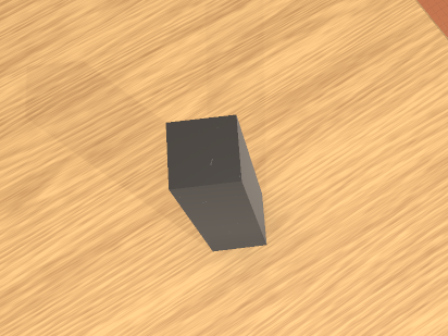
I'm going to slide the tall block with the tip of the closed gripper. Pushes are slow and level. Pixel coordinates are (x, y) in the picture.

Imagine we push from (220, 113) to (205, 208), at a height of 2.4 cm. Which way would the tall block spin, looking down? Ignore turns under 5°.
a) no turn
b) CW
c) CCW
c
